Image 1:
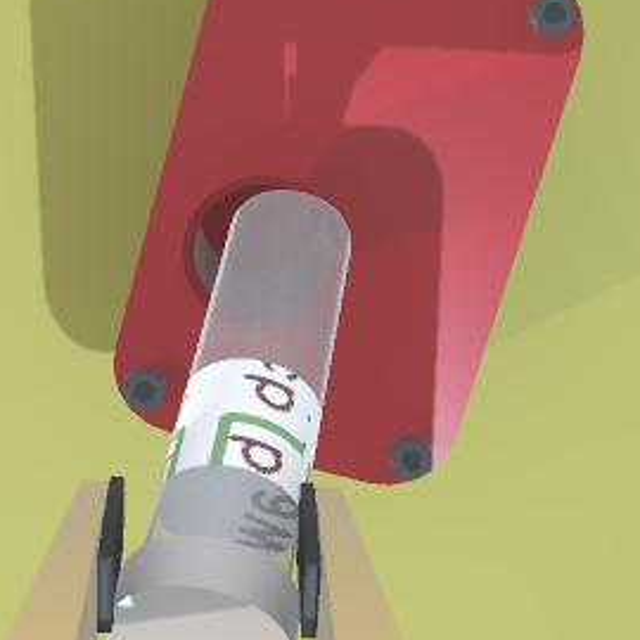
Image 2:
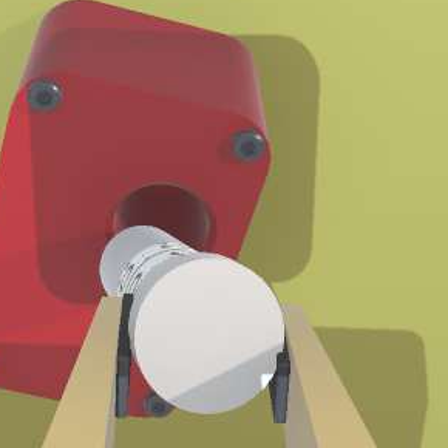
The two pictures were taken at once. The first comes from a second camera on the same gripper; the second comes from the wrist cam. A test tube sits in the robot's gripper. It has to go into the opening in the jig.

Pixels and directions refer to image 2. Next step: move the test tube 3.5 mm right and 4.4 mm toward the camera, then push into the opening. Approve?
Not yet. Swing the test tube's back end 8 degrees left and 28 degrees away from the camera, pivoting on its leading end. Then make that move, and push it straight in.
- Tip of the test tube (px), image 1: (291, 233)
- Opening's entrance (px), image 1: (262, 254)
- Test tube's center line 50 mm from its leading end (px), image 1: (225, 526)
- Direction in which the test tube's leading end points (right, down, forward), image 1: [0.15, -0.67, 0.73]
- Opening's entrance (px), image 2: (161, 230)
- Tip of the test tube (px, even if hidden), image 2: (141, 267)
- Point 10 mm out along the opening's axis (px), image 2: (160, 260)
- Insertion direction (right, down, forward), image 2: [0.01, -0.41, 0.91]
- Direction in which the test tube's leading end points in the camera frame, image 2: [-0.16, 0.06, 0.98]
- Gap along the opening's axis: 6.2 mm
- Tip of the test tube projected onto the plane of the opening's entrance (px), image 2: (142, 248)
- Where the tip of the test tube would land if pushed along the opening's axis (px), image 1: (290, 223)
